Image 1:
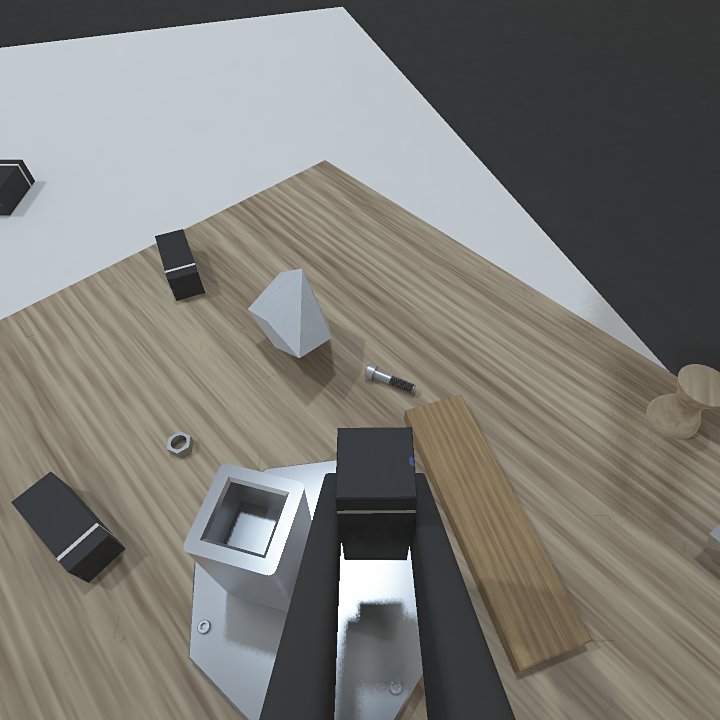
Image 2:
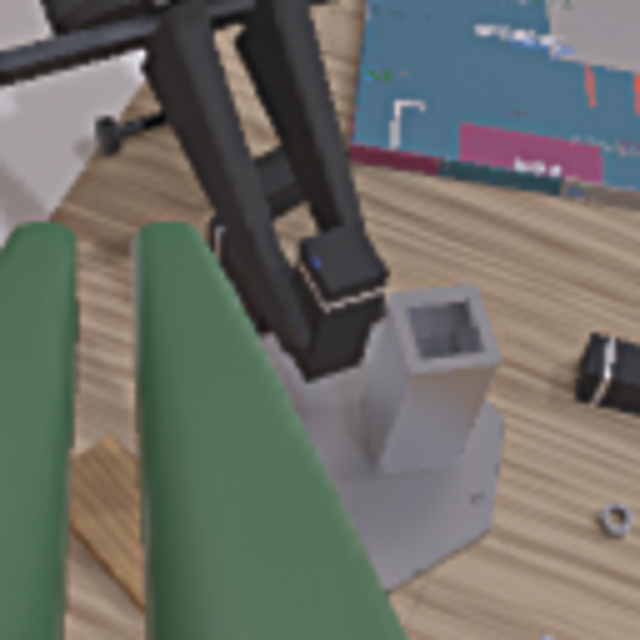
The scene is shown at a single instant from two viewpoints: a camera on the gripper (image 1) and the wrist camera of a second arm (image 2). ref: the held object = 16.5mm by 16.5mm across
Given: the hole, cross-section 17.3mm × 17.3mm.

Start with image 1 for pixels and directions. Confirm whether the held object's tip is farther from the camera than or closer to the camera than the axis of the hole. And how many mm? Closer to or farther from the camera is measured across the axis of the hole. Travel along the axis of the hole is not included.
closer, 15.7 mm
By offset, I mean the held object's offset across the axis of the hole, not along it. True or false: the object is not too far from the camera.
True
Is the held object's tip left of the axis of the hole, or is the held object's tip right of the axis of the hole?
right
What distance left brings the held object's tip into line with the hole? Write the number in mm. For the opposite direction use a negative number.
+33.7
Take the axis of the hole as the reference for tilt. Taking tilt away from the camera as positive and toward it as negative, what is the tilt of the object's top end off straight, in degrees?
+2°
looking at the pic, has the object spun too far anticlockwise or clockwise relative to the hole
anticlockwise
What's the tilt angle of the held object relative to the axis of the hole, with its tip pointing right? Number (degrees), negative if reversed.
+1
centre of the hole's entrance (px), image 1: (245, 515)
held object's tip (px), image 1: (375, 529)
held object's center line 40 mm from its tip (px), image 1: (375, 462)
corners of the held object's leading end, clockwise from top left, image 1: (345, 501), (403, 500), (406, 560), (344, 561)
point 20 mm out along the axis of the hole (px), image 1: (231, 488)
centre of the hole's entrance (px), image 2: (444, 327)
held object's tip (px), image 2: (319, 350)
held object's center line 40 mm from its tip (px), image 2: (344, 256)
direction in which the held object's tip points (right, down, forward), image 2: [-0.01, 0.61, 0.79]
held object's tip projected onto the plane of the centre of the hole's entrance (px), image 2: (318, 355)
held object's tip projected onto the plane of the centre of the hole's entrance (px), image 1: (374, 532)
